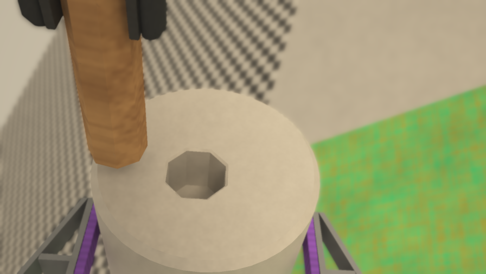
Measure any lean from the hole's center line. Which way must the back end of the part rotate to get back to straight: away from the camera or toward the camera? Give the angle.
Toward the camera, 3°

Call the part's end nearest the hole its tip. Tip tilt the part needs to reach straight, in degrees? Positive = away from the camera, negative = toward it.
+3°

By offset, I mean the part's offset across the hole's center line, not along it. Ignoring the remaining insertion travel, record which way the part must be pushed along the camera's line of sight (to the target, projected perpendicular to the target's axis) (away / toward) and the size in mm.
Toward, 4 mm

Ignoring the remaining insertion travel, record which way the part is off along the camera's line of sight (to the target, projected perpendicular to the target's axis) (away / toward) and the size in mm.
Away, 4 mm

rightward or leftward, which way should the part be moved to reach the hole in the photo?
rightward
